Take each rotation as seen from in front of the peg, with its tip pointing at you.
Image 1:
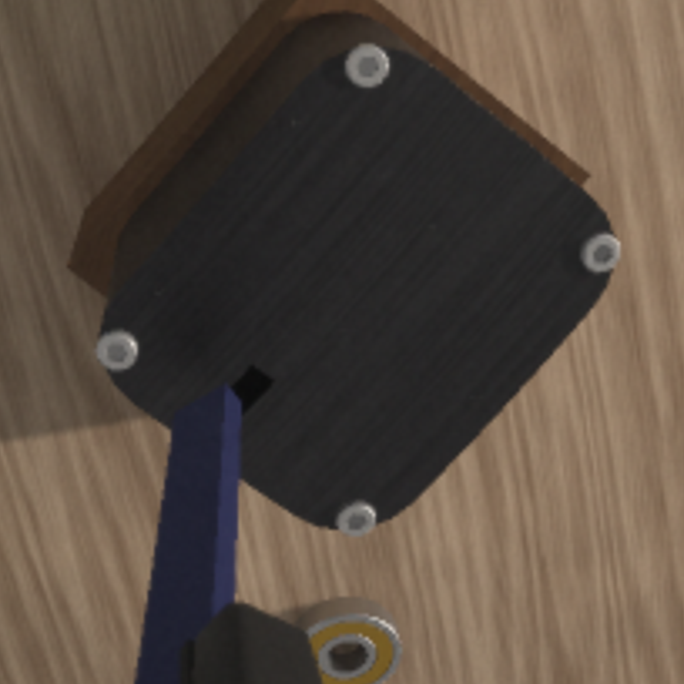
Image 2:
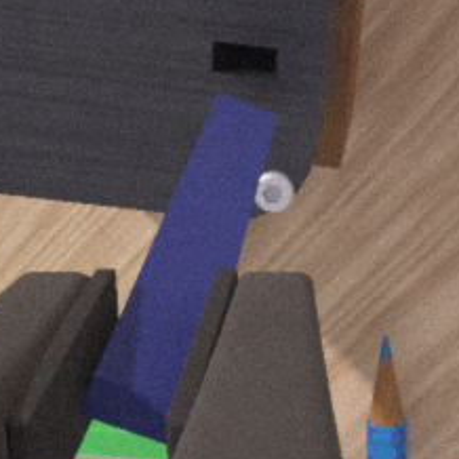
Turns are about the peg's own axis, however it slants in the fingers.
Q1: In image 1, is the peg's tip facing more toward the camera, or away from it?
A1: Away

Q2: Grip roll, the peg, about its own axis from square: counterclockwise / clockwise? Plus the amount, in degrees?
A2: Counterclockwise, 22 deg
